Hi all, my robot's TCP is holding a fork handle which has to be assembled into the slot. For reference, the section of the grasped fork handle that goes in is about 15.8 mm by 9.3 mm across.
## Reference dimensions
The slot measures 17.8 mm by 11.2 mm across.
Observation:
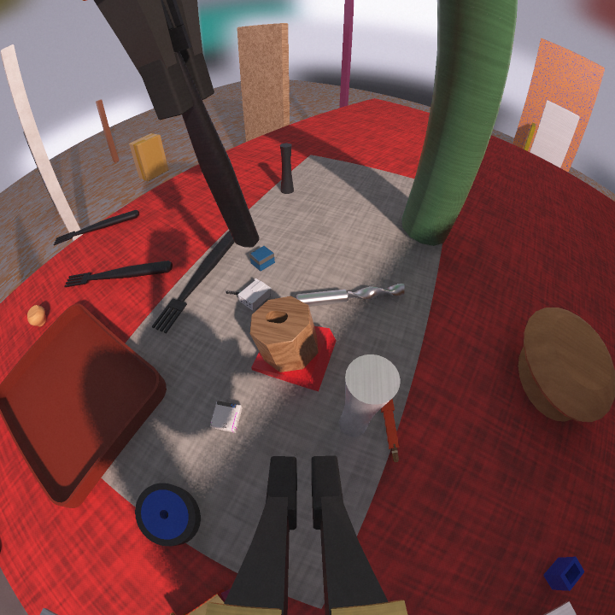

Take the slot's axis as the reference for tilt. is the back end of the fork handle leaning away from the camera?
no
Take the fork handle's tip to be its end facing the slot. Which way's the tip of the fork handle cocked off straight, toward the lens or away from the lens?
Away
